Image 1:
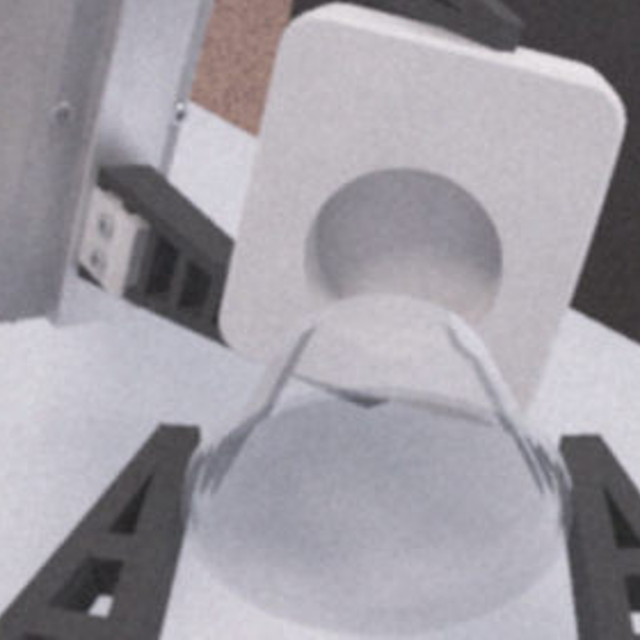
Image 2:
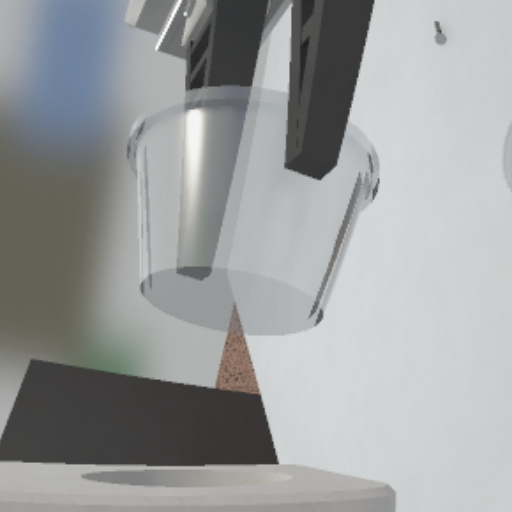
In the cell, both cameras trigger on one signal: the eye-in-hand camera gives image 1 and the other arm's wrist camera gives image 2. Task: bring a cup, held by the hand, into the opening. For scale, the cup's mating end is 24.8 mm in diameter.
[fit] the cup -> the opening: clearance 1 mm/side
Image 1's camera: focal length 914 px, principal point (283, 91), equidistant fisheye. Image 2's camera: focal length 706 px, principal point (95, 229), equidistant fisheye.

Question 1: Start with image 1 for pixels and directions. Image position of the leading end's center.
(381, 383)
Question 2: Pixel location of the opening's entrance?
(402, 265)
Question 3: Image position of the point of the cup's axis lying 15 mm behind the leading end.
(378, 478)
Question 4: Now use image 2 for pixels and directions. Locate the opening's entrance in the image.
(186, 477)
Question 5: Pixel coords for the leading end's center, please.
(231, 304)
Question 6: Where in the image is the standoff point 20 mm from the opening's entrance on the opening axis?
(187, 322)
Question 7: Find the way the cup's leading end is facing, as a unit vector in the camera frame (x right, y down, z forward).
[-0.23, 0.89, -0.39]
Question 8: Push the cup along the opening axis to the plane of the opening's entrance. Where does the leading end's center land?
(230, 475)
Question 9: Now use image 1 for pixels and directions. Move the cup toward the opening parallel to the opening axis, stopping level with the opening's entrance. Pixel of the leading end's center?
(401, 307)
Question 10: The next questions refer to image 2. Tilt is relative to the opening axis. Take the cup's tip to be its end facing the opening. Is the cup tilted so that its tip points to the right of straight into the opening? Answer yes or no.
no
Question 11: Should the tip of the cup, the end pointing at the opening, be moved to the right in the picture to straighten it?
Yes
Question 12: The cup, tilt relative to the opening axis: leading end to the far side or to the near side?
near side
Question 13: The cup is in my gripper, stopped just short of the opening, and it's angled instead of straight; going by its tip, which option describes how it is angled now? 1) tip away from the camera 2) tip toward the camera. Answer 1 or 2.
2
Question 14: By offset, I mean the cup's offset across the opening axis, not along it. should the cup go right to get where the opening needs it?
no
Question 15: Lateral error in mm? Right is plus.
5.7 mm
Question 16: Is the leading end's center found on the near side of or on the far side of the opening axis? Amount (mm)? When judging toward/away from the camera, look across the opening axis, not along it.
2.2 mm to the far side
